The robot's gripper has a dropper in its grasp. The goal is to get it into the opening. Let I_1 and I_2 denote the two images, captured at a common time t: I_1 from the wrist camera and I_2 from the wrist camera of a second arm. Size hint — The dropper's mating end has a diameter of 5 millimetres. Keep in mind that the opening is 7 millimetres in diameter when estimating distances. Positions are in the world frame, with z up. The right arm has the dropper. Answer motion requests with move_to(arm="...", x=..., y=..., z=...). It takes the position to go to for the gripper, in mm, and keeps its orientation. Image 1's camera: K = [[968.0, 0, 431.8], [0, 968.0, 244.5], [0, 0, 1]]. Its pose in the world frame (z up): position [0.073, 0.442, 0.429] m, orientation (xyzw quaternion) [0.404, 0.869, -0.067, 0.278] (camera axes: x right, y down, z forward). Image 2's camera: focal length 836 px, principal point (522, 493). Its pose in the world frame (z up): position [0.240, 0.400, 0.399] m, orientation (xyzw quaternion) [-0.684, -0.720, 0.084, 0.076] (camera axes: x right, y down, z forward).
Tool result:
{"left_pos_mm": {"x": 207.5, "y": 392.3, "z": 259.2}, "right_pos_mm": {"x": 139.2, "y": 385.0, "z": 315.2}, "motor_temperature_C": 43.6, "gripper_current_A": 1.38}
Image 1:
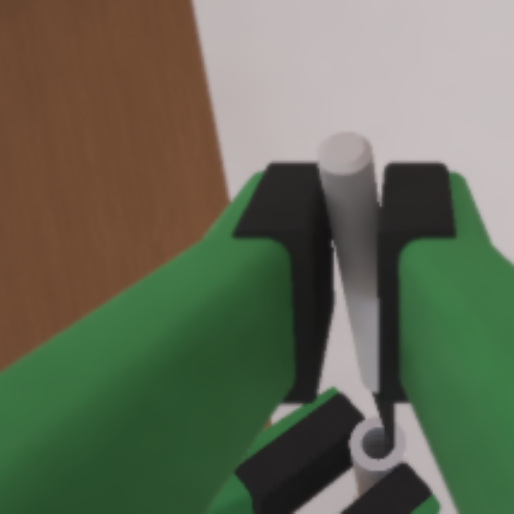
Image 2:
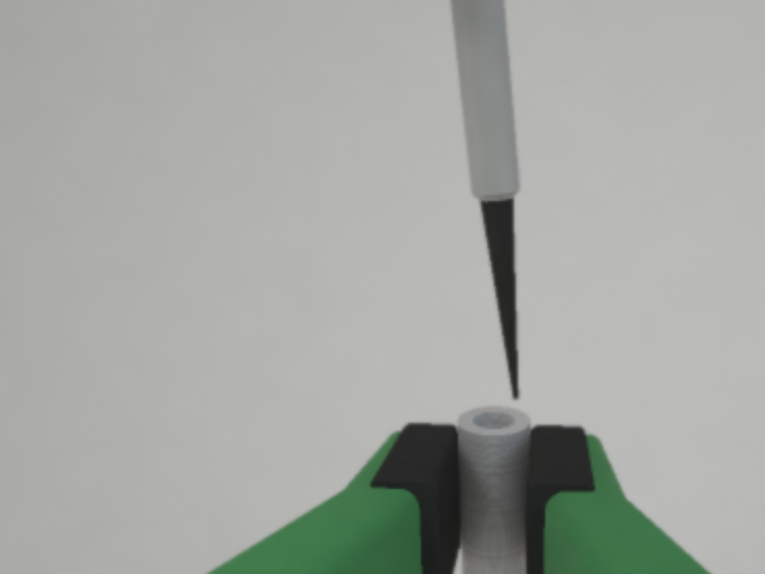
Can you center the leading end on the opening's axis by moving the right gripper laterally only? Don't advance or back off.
move_to(arm="right", x=140.0, y=381.5, z=315.9)
